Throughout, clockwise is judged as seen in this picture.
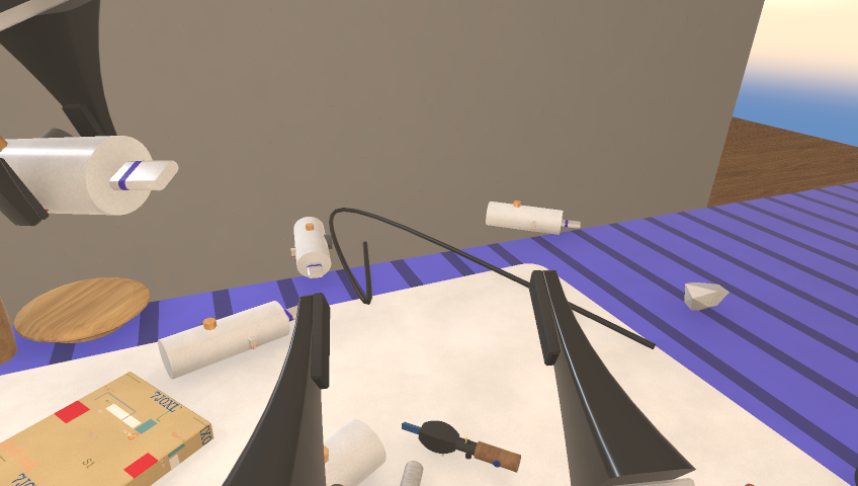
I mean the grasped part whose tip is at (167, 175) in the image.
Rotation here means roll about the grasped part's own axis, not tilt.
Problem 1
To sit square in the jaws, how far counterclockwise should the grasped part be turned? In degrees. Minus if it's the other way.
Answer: -8
